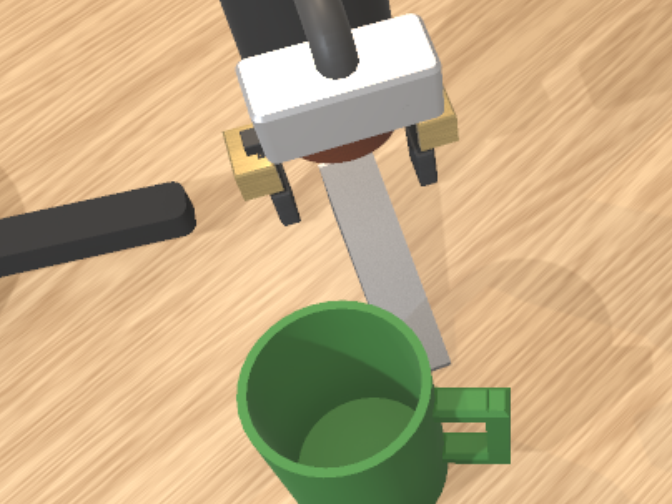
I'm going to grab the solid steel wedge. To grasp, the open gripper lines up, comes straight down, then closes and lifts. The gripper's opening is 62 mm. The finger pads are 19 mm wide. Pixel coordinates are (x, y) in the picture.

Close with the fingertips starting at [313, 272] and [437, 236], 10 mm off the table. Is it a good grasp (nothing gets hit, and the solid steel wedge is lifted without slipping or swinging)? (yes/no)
yes
